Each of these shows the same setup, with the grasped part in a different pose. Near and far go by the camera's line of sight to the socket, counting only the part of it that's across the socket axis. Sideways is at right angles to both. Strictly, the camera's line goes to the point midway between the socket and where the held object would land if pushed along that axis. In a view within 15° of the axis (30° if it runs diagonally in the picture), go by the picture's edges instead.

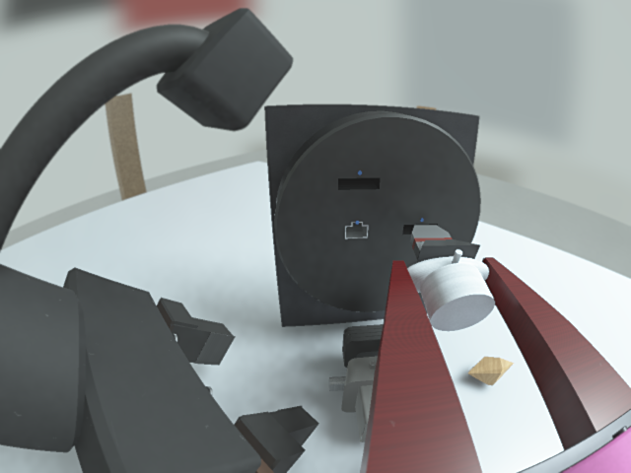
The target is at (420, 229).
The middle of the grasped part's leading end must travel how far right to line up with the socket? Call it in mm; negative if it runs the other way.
-2.6

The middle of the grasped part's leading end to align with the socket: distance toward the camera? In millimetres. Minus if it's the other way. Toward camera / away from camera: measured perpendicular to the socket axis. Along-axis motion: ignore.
-2.6

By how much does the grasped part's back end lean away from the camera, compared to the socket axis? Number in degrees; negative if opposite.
4.5
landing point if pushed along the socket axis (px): (421, 223)

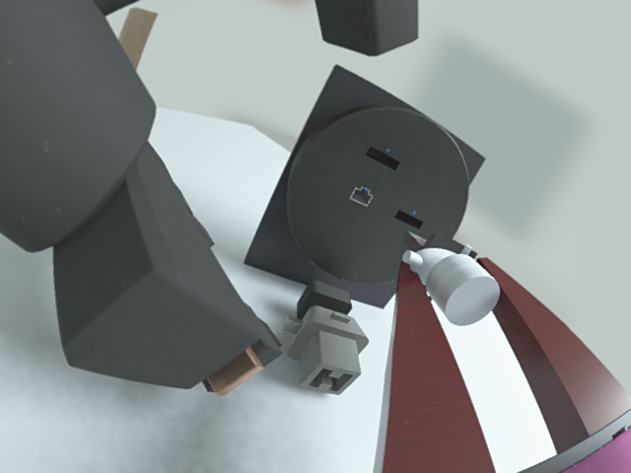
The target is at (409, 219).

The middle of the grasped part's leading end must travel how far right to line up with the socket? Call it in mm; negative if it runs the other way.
4.1

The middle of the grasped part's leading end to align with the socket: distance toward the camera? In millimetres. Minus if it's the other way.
-9.6
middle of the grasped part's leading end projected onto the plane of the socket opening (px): (397, 214)

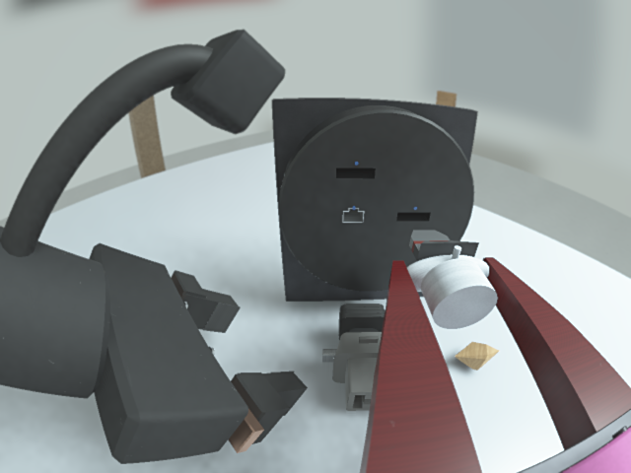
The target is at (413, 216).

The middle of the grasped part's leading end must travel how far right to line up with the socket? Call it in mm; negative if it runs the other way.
0.0

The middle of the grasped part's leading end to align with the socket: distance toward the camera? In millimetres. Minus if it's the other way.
0.0

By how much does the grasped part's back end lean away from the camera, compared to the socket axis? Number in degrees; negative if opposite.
0.0
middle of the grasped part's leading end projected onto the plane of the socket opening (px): (413, 216)

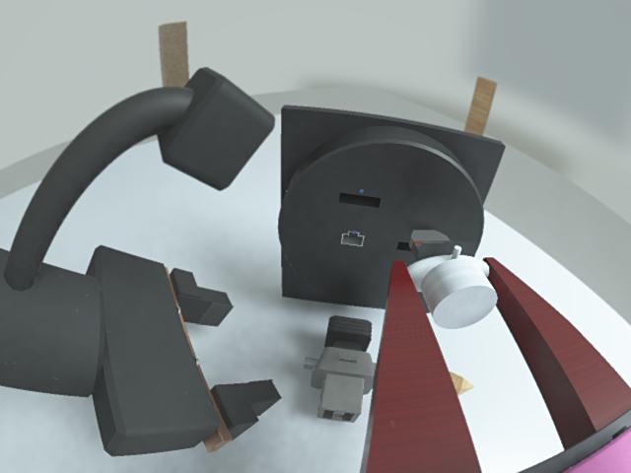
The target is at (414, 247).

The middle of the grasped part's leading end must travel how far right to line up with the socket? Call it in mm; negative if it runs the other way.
-7.2

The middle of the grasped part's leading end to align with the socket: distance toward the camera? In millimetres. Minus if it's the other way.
-12.0

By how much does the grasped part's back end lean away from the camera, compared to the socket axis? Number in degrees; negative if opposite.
-3.9
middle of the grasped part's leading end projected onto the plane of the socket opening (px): (422, 230)

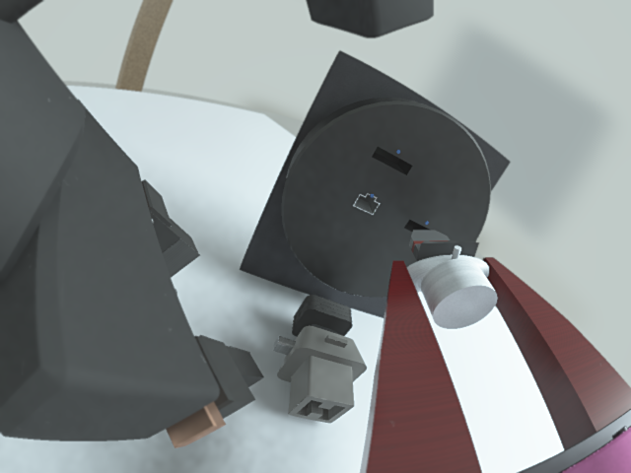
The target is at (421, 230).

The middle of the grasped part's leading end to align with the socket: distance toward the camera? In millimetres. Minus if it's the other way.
-2.5

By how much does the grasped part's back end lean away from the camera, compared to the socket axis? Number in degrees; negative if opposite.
0.0
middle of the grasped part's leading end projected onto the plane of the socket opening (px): (420, 227)

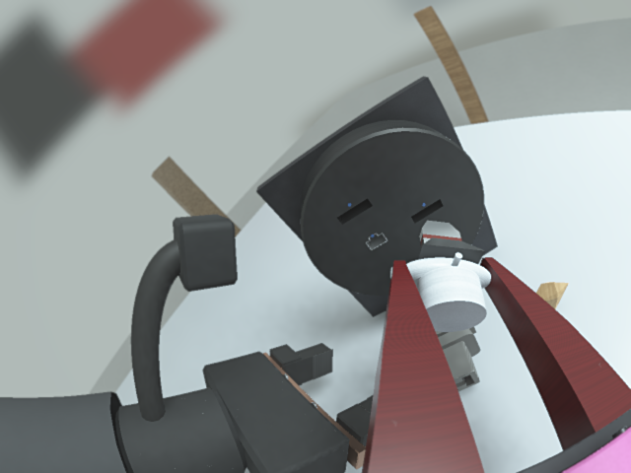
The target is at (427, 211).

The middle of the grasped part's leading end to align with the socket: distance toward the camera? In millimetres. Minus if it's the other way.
-5.8
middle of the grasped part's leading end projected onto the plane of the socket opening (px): (423, 204)

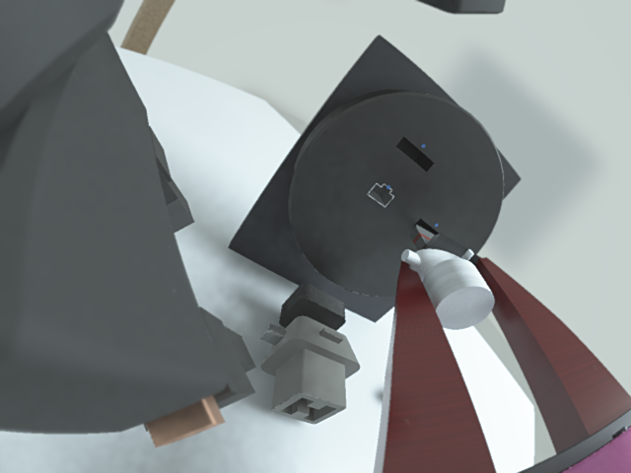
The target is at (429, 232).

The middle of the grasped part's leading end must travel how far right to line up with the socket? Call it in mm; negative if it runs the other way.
3.1

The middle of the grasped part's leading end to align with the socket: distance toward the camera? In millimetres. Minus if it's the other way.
-3.0

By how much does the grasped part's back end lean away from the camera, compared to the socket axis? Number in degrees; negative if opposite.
1.2
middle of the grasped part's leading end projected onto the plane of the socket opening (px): (422, 231)

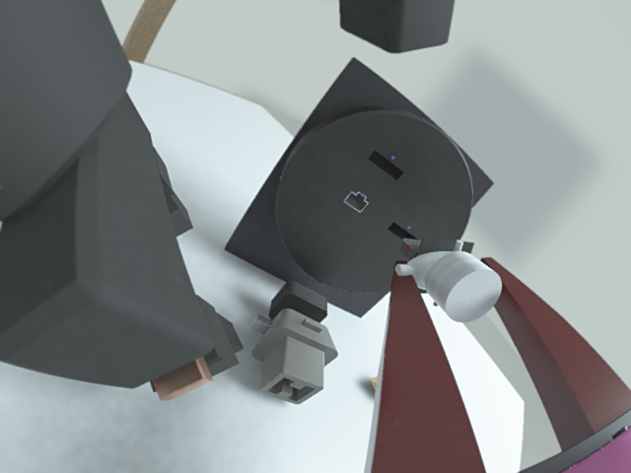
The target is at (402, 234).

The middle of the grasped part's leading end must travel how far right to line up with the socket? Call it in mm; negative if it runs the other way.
-2.9

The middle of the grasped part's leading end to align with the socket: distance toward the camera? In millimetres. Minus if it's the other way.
-5.2

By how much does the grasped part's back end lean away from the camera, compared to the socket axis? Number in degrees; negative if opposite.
-4.3
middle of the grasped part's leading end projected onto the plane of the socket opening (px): (403, 226)
